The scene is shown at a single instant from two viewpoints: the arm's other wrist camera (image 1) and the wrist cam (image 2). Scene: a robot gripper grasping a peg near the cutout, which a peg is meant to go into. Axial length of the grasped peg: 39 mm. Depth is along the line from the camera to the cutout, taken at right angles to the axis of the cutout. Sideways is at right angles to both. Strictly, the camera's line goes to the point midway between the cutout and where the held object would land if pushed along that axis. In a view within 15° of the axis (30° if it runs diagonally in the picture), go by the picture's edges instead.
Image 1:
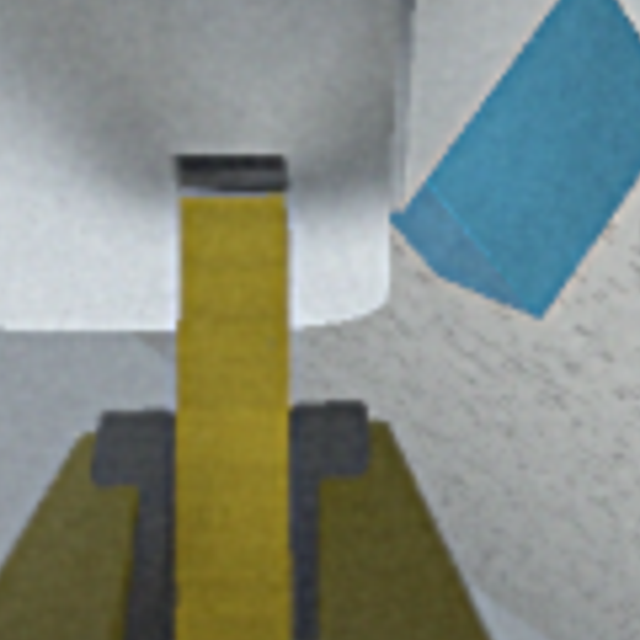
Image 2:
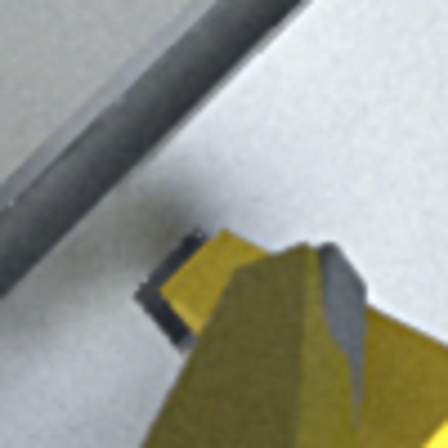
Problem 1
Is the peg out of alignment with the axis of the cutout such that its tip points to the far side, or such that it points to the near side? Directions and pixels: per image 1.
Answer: Far side

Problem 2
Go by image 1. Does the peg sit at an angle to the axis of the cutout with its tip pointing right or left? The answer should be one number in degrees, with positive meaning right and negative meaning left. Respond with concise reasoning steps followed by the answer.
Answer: Tip at [235, 214]
30 mm back along its center line: [237, 586]
If it were straight, that would be at [233, 588]
The difference has a component of 3.3 px right
At about 13.14 px/mm, that's 3.3 / 13.14 = 0.3 mm
Its tail end leans asin(0.3 / 30) = 1° that way, so its tip points left
So: -1

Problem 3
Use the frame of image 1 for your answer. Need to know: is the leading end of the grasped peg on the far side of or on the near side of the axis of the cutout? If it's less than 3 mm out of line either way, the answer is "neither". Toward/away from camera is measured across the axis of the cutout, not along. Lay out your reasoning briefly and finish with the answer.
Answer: Image 1: tip at [235, 214], cutout at [230, 173]
Image 2: tip at [215, 288], cutout at [190, 292]
Let g be the gap along the axis, d the offset away from image 1's camera, and s the offset to the right in image 1
s ≈ 0.4 mm
In image 1 it looks 3.3 mm out along the axis: 0.95 g + 0.31 d = 3.3
In image 2 it looks -1.4 mm across the axis (down is positive): -0.92 d - 0.39 s = -1.4
Solving: g = 3.0 mm, d = 1.4 mm
So: neither
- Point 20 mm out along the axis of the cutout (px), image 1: [228, 419]
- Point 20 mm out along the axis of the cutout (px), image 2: [312, 357]
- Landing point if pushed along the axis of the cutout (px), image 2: [198, 280]
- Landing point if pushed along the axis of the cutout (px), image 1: [235, 178]

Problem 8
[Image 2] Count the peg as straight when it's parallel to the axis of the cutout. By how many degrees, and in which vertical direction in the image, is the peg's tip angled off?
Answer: 2° up

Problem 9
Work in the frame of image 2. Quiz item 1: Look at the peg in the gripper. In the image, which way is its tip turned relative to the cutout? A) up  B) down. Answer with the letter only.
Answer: A
